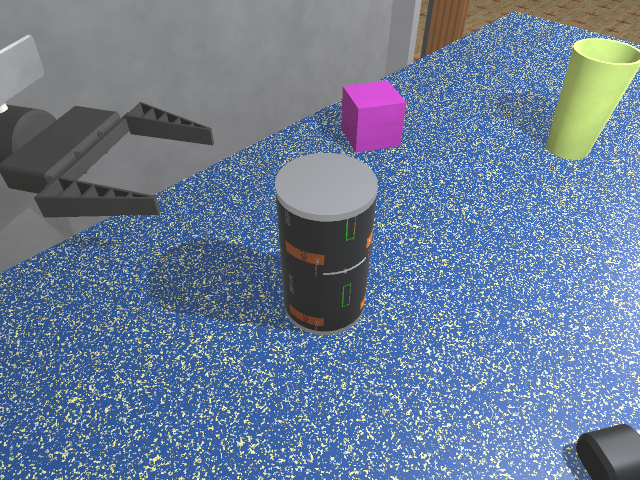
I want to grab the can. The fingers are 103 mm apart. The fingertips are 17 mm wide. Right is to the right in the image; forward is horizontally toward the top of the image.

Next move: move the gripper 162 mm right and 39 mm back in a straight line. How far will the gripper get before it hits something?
About 114 mm
